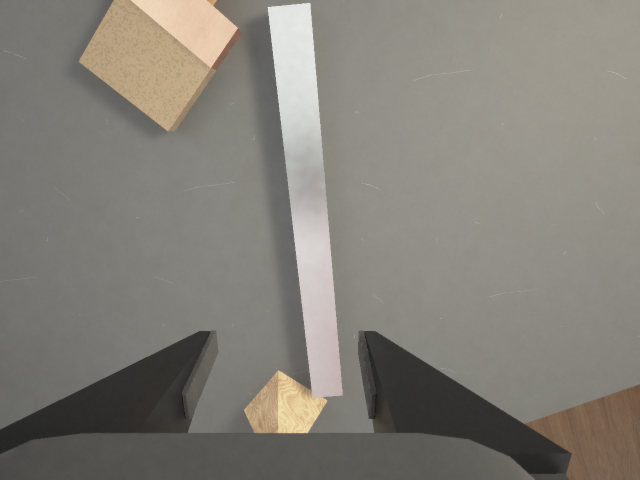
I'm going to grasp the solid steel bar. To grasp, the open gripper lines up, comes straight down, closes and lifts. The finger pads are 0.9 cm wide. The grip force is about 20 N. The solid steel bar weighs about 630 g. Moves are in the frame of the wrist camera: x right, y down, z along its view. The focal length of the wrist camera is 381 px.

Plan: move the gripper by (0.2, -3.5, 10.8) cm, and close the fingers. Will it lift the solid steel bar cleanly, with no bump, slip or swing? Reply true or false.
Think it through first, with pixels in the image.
Open fingertips: (267, 238) and (344, 238)
Their height above the table: 2.2 cm
Way in: clear.
Between the pads: nothing. They close 0.9 cm short of it.
Answer: false

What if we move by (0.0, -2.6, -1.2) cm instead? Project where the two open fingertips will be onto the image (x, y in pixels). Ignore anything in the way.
(205, 266) and (360, 267)

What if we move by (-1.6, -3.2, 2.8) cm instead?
(196, 245) and (311, 246)

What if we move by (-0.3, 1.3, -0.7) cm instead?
(202, 385) and (351, 385)

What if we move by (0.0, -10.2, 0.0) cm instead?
(217, 44) and (358, 44)
